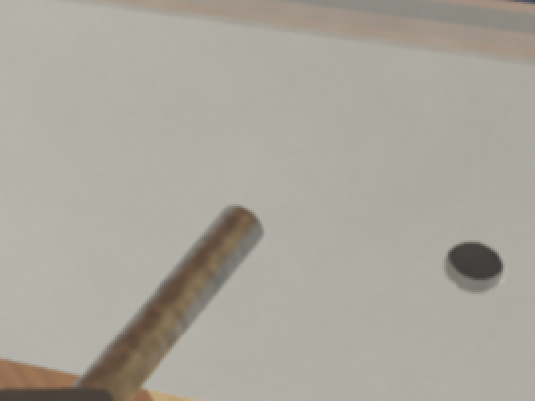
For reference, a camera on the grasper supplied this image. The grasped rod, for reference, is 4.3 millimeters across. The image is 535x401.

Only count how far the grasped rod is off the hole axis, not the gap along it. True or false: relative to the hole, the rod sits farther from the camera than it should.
False

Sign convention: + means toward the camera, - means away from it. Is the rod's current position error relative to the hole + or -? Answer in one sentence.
The error is +.

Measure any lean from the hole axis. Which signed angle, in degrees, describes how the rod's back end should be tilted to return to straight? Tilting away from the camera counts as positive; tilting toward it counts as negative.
-16°

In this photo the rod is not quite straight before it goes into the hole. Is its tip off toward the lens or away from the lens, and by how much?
Toward the lens, 16°

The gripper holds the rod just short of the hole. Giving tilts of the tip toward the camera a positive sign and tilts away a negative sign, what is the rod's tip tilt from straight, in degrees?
+16°

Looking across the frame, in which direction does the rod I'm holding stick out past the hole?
To the left.

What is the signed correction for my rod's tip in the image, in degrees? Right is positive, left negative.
-13°
